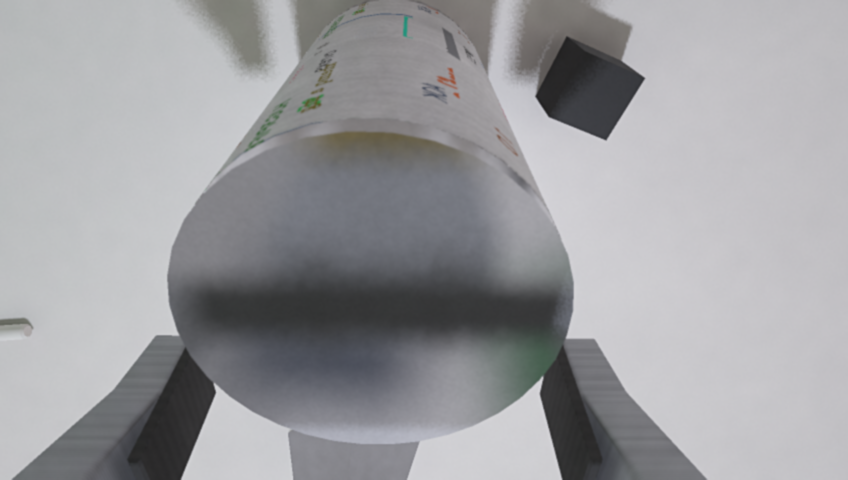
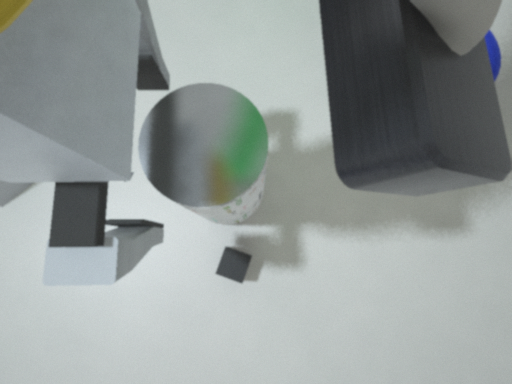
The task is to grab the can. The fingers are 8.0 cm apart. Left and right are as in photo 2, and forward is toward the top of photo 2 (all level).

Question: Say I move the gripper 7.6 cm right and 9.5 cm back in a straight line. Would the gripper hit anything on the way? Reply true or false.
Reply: true
